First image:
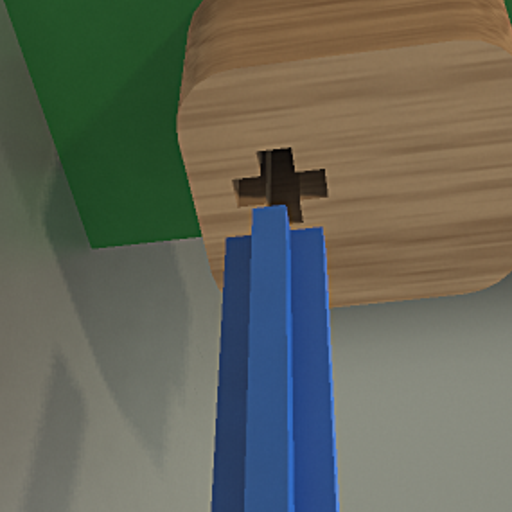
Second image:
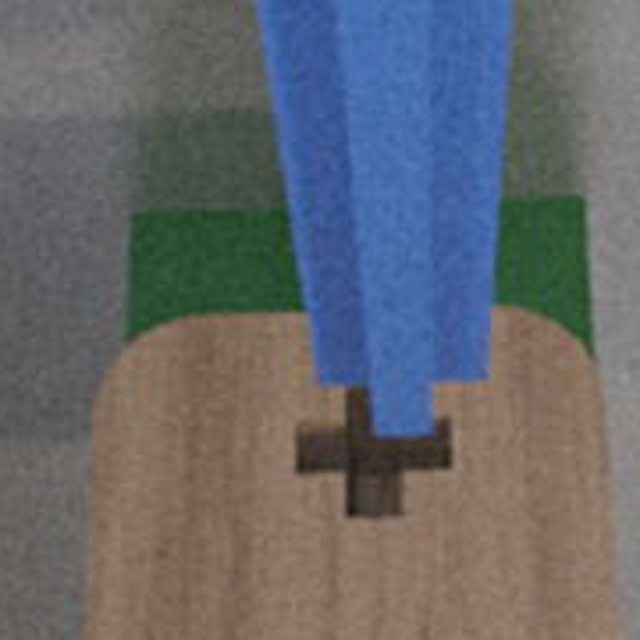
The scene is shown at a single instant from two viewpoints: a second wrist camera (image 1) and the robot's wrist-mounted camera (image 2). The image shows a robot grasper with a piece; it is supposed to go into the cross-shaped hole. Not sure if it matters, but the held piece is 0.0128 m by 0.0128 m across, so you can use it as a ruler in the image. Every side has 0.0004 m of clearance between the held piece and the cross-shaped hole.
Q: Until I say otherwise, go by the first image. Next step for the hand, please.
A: Shift the piece 0.0005 m right and 0.0027 m away from the camera. Then push it straight in.

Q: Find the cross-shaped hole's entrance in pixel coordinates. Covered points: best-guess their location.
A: [280, 188]

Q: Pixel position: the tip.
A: [276, 241]

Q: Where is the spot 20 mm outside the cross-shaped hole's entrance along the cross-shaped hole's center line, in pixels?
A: [280, 279]

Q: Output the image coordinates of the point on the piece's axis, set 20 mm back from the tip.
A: [276, 347]

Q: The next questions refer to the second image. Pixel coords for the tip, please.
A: [401, 362]

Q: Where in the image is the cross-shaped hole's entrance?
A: [373, 444]

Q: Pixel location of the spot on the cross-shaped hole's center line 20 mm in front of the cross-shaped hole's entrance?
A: [364, 337]

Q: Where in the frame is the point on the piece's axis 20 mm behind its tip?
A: [395, 226]

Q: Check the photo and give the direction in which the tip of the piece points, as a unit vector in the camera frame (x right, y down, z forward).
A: [0.07, 0.28, 0.96]

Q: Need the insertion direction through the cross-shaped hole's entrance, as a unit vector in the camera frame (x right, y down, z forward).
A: [0.07, 0.29, 0.96]

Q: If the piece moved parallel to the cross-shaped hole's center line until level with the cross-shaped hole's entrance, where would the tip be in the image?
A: [405, 442]

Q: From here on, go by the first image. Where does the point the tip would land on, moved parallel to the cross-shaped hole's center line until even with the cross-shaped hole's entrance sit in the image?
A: [276, 173]
